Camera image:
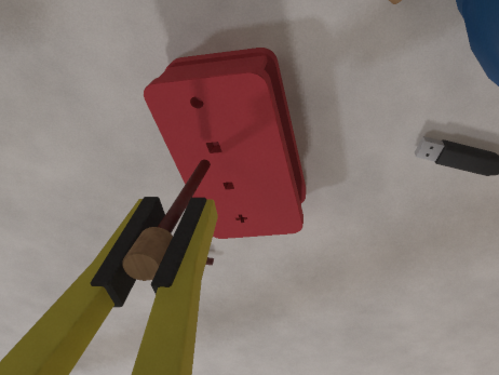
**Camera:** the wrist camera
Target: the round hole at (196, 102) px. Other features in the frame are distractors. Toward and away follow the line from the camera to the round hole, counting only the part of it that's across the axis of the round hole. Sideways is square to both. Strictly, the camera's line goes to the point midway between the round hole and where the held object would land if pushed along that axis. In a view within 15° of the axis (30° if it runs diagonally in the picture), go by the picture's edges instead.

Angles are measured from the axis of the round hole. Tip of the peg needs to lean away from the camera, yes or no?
No
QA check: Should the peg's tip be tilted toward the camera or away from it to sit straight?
The tip should be tilted 10° toward the camera.
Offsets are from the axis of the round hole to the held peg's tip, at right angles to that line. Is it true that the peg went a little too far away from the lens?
Yes
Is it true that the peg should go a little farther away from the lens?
No
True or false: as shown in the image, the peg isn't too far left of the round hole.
True
